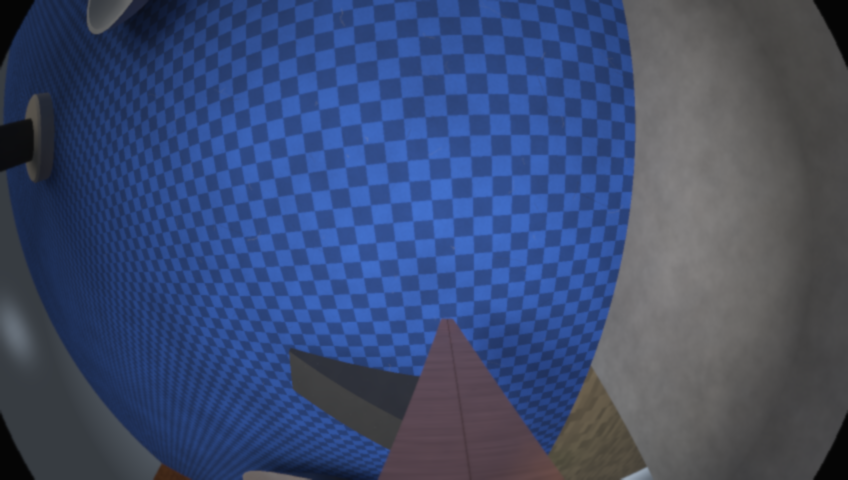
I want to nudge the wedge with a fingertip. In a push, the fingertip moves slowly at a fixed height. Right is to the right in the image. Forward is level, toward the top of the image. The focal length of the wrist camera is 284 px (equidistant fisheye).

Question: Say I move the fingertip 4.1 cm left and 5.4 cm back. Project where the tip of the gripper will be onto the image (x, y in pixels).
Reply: (362, 402)

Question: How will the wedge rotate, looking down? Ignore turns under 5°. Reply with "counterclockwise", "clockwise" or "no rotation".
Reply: counterclockwise
